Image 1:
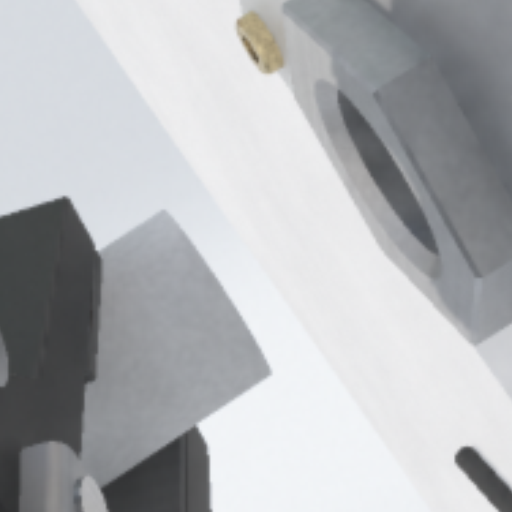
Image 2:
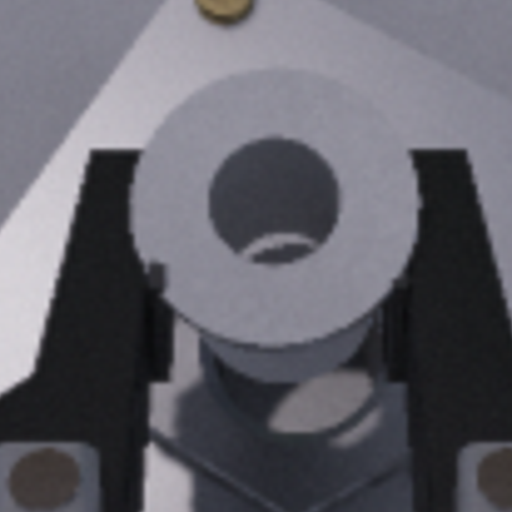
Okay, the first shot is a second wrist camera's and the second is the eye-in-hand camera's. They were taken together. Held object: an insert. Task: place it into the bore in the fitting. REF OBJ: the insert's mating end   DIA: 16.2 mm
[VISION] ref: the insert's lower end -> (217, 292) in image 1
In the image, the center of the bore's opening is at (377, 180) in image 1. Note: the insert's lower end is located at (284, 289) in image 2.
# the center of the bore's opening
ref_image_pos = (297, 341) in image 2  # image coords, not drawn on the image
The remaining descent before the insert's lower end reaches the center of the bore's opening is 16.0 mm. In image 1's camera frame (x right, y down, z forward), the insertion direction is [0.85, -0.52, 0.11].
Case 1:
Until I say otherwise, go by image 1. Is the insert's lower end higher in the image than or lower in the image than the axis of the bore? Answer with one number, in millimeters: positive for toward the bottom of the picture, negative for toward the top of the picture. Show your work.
Leading end at (217, 292), bore at (377, 180)
Gap along the axis ≈ 16.0 mm
Pushed straight in, it lands at (381, 191)
Its miss has a component of 12.2 px toward the bottom of the picture
Scale that way ≈ 12.1 px/mm
Offset = 12.2 / 12.1 = 1.0 mm
Answer: 1.0

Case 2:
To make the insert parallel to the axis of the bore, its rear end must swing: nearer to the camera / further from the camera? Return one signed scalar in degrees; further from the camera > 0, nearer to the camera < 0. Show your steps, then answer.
If it were straight, the insert would be seen about 85° from end-on
It's seen about 86° from end-on
Its rear end leans 86 - 85 = 1° further from the camera, so its leading end points nearer to the camera
Answer: -1

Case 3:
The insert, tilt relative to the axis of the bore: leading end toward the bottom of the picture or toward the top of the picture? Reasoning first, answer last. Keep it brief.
Leading end at (217, 292)
10 mm back along its center line: (114, 359)
If it were straight, that would be at (112, 355)
The difference has a component of 3.9 px toward the bottom of the picture
At about 12.28 px/mm, that's 3.9 / 12.28 = 0.3 mm
Its rear end leans asin(0.3 / 10) = 2° that way, so its leading end points toward the top of the picture
Answer: up

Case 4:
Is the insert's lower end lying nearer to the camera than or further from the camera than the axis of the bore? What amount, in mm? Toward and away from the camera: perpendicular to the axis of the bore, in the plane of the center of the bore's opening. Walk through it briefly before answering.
Image 1: leading end at (217, 292), bore at (377, 180)
Image 2: leading end at (284, 289), bore at (297, 341)
Let g be the gap along the axis, d the offset away from image 1's camera, and s the offset downward in image 1
s ≈ 1.0 mm
In image 1 it looks 15.9 mm out along the axis: 0.98 g + 0.2 d = 15.9
In image 2 it looks 4.3 mm out along the axis: 0.27 g + 0.73 d - 0.63 s = 4.3
Solving: g = 16.1 mm, d = 0.8 mm
Answer: further, 0.8 mm
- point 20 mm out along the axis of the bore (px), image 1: (170, 306)
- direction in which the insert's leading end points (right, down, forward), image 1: [0.83, -0.55, 0.09]
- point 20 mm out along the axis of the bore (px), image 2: (300, 275)
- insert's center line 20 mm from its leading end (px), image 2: (275, 210)
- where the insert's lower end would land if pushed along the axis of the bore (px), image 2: (284, 340)
